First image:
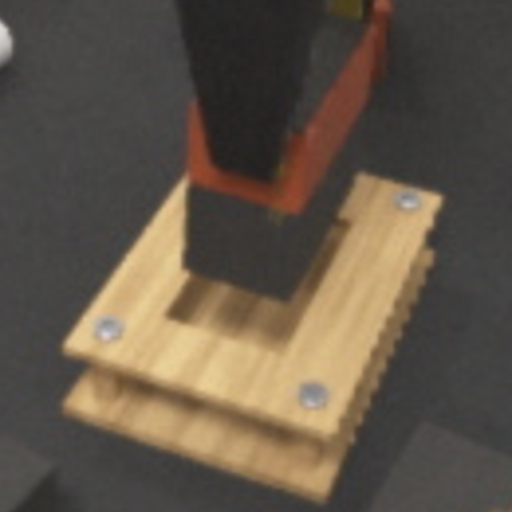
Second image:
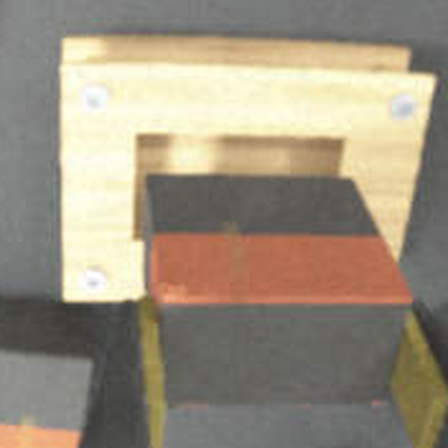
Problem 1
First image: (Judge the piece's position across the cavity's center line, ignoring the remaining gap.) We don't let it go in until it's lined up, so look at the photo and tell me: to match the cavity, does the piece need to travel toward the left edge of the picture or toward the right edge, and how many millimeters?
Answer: Toward the left edge, 1.2 mm
